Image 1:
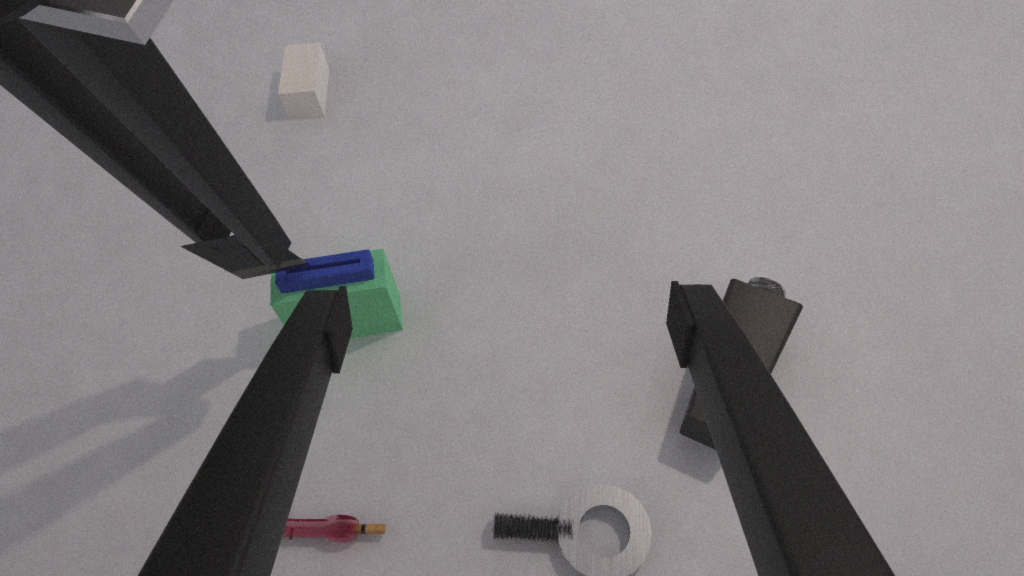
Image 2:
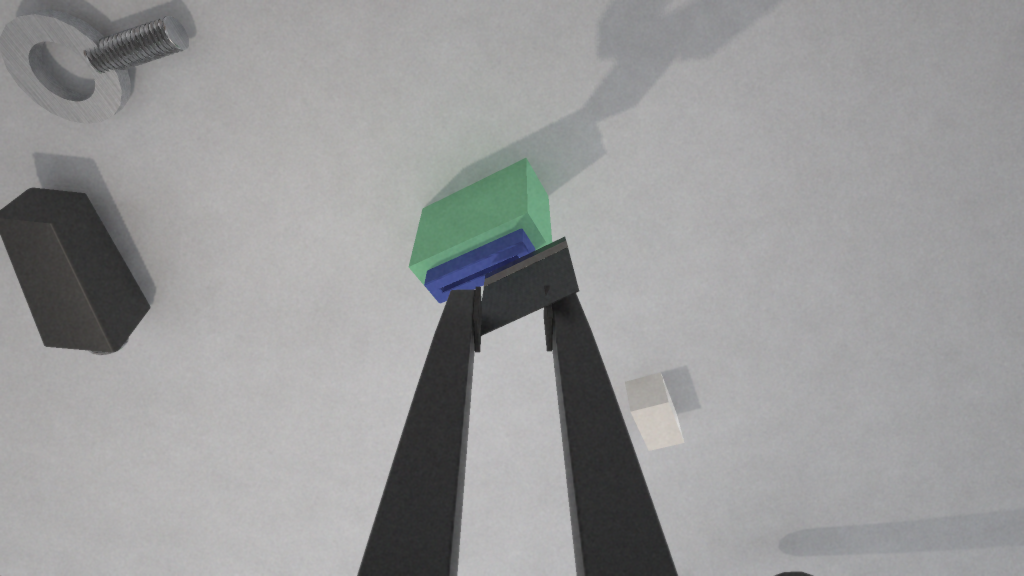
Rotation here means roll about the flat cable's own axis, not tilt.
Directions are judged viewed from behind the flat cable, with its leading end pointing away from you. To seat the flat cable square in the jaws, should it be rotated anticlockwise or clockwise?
clockwise
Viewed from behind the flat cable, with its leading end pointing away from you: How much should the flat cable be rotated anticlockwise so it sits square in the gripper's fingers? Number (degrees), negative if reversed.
-26
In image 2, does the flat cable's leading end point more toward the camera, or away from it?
away
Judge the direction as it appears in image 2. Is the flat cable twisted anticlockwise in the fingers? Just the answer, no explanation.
yes
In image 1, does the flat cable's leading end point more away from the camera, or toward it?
away
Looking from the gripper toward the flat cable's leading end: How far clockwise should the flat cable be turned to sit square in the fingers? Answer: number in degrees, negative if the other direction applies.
26
